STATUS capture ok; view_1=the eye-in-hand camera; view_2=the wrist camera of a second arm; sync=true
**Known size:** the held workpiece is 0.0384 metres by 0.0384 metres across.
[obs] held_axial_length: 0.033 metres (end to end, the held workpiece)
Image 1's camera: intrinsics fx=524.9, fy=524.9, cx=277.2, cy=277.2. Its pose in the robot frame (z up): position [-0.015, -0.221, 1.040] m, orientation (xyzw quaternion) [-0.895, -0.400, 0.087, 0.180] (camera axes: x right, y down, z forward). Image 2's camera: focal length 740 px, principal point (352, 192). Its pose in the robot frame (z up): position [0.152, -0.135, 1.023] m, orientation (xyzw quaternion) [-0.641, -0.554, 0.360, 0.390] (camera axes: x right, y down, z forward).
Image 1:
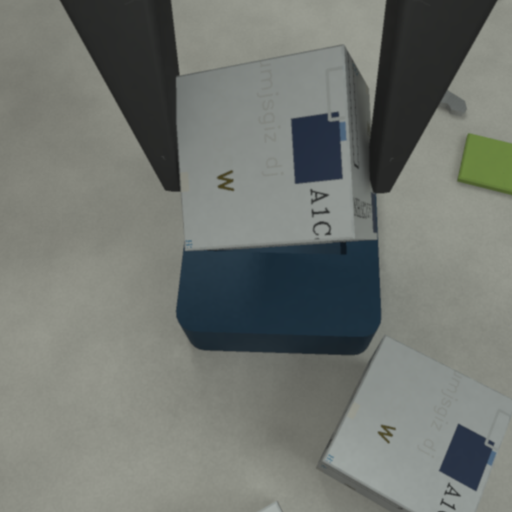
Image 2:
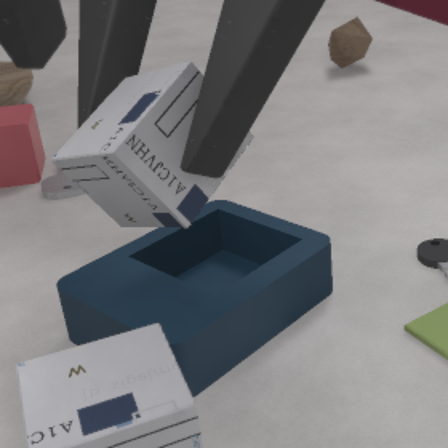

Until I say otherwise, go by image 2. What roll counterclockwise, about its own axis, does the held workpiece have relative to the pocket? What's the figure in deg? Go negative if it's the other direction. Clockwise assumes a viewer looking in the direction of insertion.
1

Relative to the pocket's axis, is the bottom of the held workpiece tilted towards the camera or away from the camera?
Away

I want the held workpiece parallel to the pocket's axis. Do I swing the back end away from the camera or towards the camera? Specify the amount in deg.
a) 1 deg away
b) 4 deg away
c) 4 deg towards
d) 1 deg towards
b

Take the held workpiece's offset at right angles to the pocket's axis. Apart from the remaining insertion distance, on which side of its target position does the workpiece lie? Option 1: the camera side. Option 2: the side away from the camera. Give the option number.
1

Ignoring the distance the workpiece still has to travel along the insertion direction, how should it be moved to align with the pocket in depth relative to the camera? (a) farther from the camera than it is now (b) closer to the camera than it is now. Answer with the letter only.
a

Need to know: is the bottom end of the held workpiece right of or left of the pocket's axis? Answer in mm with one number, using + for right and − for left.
-7

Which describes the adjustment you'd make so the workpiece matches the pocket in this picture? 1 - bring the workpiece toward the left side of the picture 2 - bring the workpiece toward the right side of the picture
2

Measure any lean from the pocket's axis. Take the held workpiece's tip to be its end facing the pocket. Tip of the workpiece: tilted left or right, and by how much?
Right by 32°

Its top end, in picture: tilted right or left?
left

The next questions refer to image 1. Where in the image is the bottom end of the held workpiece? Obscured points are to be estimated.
(301, 173)

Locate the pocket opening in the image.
(279, 193)

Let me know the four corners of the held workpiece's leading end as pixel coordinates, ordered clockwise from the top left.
(233, 112), (367, 91), (375, 237), (241, 247)

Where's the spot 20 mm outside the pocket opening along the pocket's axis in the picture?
(278, 157)

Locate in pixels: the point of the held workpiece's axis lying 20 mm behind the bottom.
(277, 162)

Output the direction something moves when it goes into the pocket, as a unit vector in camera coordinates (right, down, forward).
[0.01, 0.39, 0.92]

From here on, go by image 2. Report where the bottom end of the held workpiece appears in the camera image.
(187, 183)

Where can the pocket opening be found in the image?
(216, 247)

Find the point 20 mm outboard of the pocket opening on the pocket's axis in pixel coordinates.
(210, 198)

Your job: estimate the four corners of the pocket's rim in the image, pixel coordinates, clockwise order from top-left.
(128, 256), (218, 208), (303, 239), (215, 295)

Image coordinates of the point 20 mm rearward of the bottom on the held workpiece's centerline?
(146, 140)

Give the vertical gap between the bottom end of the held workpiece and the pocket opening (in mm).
33

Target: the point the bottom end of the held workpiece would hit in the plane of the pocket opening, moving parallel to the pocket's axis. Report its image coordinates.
(199, 270)

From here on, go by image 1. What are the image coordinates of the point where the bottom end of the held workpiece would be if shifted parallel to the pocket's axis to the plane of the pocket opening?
(298, 231)

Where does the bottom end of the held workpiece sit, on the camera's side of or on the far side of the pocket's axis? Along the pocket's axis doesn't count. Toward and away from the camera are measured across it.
Camera's side

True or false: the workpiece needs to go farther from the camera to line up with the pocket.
True
